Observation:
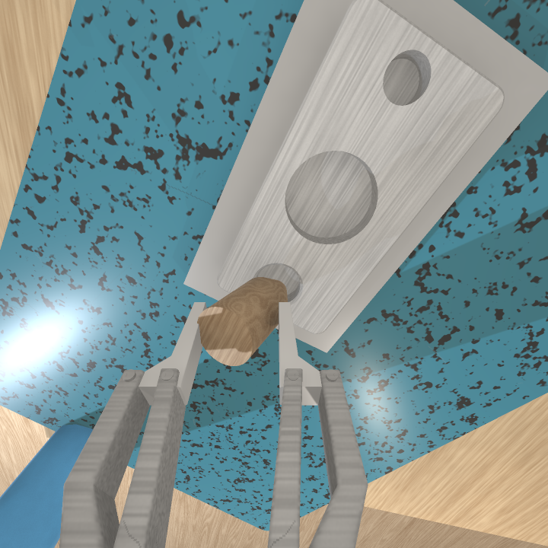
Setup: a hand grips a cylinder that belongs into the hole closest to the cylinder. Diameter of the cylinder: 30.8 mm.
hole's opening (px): [277, 286]
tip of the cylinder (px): [276, 290]
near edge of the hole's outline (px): [280, 265]
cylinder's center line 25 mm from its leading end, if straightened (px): [273, 311]
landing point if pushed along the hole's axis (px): [277, 286]
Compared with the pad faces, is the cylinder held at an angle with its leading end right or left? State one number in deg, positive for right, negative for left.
24.4
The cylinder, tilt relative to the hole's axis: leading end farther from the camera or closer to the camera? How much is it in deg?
3.3° farther
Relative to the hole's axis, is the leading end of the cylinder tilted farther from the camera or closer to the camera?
farther
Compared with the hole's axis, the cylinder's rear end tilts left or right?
left
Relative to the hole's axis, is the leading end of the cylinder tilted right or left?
right
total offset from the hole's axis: 0.1 mm
